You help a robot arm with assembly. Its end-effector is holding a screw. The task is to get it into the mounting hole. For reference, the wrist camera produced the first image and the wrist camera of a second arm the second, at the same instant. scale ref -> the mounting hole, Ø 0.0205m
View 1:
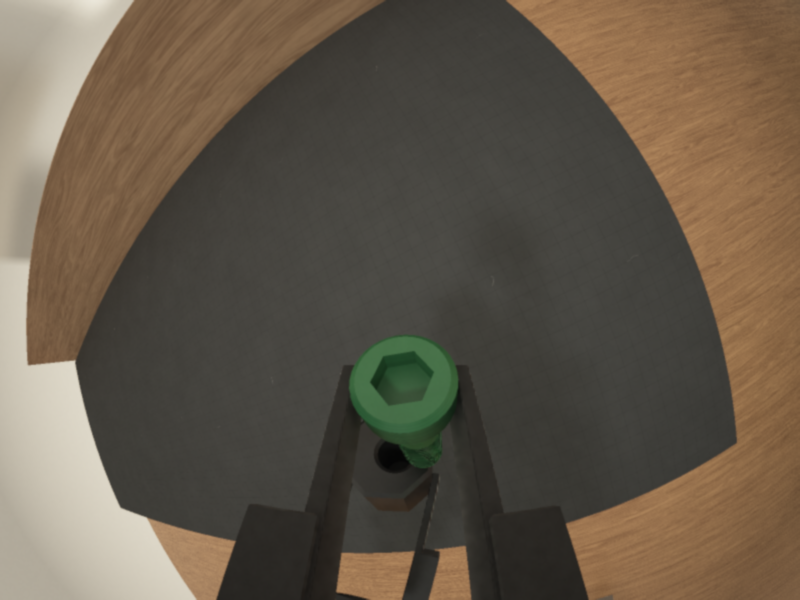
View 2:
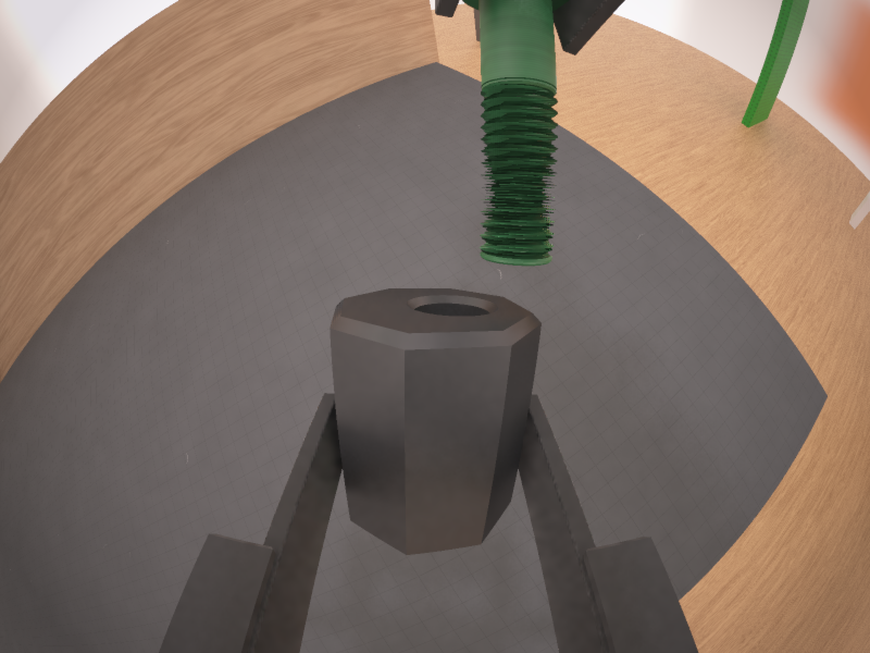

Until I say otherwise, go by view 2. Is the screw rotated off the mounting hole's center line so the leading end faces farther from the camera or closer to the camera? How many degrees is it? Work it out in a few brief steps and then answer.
If it were straight, the screw would be seen about 85° from end-on
It's seen about 79° from end-on
Its rear end leans 85 - 79 = 6° closer to the camera, so its leading end points farther from the camera
=> Farther, 6°

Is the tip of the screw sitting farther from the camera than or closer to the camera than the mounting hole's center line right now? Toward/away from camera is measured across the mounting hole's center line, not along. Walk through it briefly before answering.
View 2: leading end at [515, 258], mounting hole at [452, 304]
View 1: leading end at [423, 450], mounting hole at [395, 453]
Let g be the gap along the axis, d the offset away from view 2's camera, and s the offset to the right in view 2
s ≈ 16.1 mm
In view 2 it looks 13.1 mm out along the axis: 0.98 g + 0.22 d - 0.02 s = 13.1
In view 1 it looks -2.9 mm out along the axis: 0.31 g + 0.75 d - 0.58 s = -2.9
Solving: g = 13.0 mm, d = 3.2 mm
=> Farther

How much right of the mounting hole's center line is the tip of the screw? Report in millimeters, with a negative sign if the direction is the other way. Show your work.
Leading end at [515, 258], mounting hole at [452, 304]
Gap along the axis ≈ 13.0 mm
Pushed straight in, it lands at [512, 306]
Its miss has a component of 59.7 px right
Scale that way ≈ 3.71 px/mm
Offset = 59.7 / 3.71 = 16.1 mm
=> 16.1
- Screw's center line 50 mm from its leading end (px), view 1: [415, 422]
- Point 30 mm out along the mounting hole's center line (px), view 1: [390, 435]
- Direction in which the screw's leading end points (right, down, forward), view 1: [0.13, 0.63, 0.76]
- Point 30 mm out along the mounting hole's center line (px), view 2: [457, 190]
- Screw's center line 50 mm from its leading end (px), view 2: [518, 73]
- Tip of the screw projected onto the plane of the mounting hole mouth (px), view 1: [423, 457]

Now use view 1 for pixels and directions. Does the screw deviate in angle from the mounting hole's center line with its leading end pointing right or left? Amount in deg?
Right, 4°

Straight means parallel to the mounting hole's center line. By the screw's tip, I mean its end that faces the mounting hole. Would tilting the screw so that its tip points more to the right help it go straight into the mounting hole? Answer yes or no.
no
